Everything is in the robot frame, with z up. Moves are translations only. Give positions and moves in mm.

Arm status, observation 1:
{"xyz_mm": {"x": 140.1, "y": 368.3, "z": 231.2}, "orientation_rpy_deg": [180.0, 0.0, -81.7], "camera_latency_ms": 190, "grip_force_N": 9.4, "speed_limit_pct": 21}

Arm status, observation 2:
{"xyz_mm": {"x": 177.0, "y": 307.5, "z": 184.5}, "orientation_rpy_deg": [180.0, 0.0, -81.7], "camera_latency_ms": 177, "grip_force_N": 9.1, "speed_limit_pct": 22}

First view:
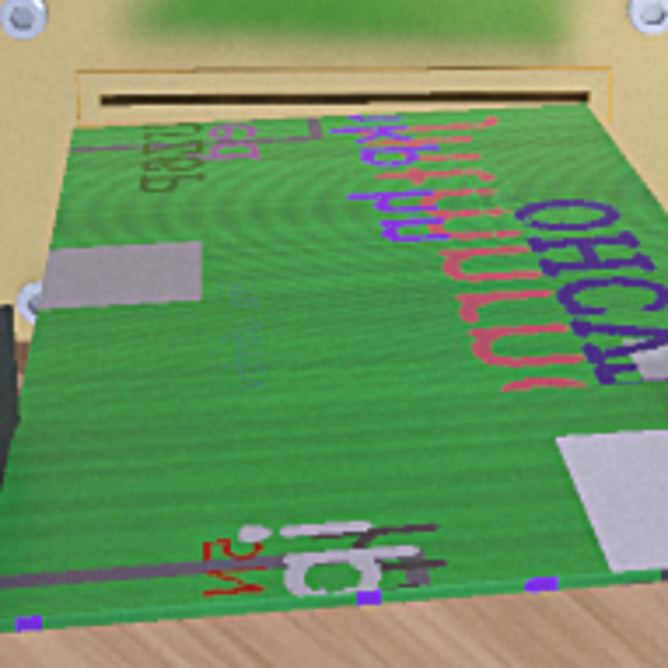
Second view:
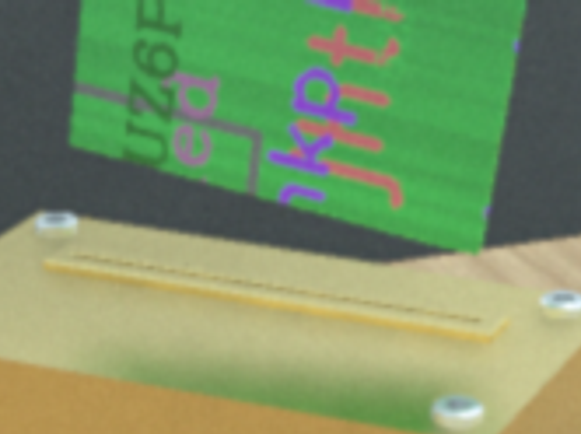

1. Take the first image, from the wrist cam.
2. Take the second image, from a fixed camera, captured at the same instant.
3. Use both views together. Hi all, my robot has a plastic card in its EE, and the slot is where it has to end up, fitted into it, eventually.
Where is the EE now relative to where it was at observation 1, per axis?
{"x": 36.9, "y": -60.8, "z": -46.7}
